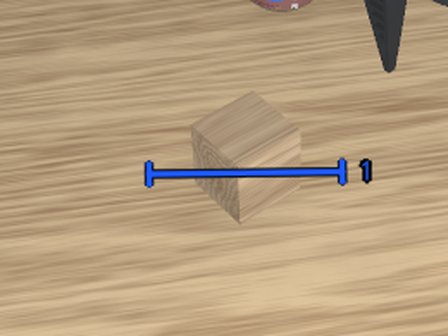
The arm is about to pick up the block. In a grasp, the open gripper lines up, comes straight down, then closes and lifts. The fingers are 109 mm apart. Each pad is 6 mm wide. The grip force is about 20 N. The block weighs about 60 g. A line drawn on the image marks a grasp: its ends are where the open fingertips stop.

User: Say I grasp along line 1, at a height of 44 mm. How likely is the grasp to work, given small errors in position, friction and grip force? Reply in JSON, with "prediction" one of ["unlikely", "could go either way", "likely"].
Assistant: {"prediction": "unlikely"}
